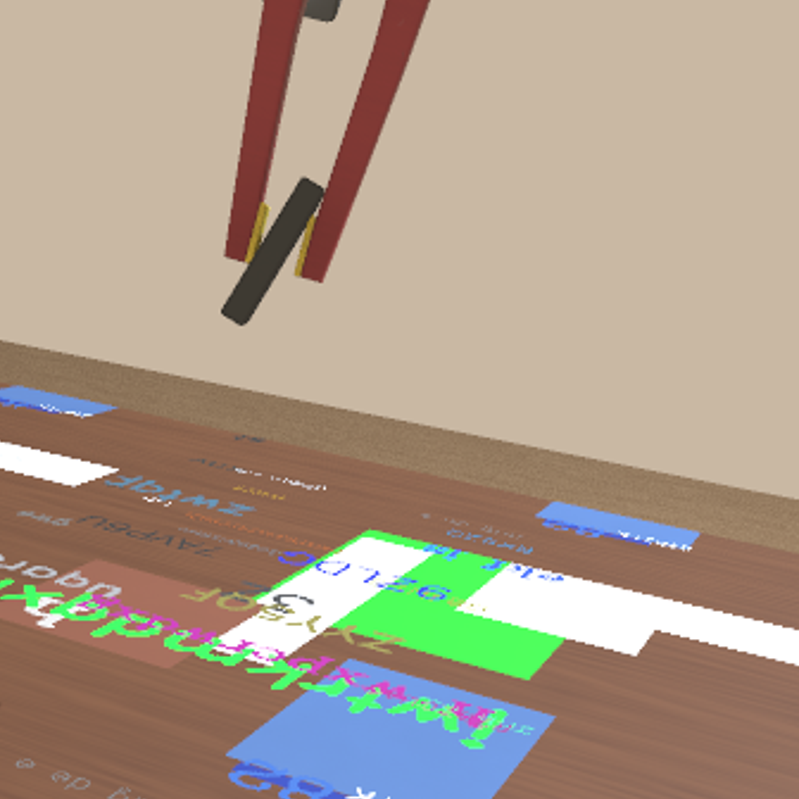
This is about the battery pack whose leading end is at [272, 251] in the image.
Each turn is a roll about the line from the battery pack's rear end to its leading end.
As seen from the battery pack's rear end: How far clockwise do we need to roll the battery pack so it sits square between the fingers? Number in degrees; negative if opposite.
16
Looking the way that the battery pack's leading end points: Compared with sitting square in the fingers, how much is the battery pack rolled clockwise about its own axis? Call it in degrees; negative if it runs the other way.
-16
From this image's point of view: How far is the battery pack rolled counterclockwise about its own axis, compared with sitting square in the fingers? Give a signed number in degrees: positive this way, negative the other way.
-16
